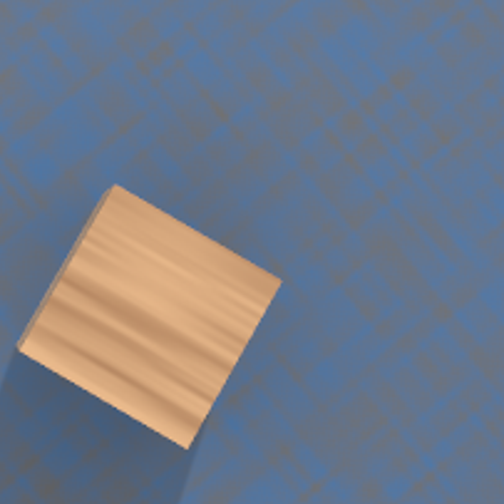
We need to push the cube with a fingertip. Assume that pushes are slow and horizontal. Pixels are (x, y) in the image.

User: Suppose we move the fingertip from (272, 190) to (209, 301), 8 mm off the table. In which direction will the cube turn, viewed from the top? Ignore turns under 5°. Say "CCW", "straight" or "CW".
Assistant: CW
